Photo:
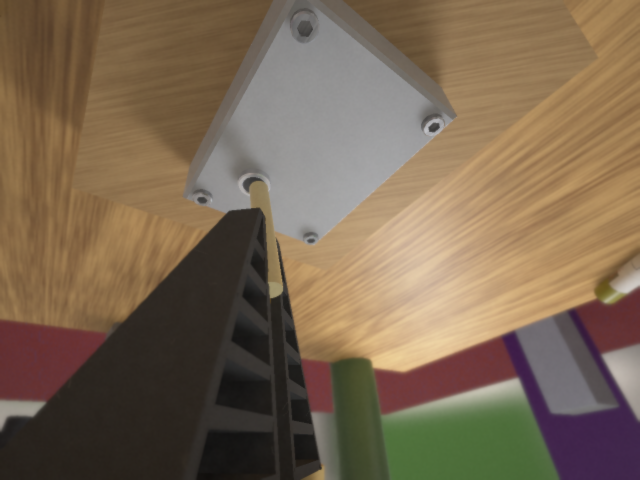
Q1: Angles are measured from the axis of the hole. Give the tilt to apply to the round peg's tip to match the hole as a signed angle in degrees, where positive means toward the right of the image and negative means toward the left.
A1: +5°
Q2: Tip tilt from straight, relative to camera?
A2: 10° away from the camera.
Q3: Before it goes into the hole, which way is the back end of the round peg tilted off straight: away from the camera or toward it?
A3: The back end is tilted 10° toward the camera.
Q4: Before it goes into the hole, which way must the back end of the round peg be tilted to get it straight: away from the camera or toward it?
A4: The back end must be tilted 10° away from the camera.
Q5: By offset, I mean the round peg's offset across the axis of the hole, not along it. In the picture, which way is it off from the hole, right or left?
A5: right
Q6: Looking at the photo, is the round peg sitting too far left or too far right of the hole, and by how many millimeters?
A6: Too far right, 1.6 mm
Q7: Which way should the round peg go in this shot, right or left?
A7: It should go left.
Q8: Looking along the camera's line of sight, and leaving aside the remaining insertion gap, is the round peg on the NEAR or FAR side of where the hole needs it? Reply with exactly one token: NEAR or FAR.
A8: NEAR
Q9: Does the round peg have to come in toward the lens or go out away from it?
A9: out
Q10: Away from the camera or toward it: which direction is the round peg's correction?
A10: Away from the camera.
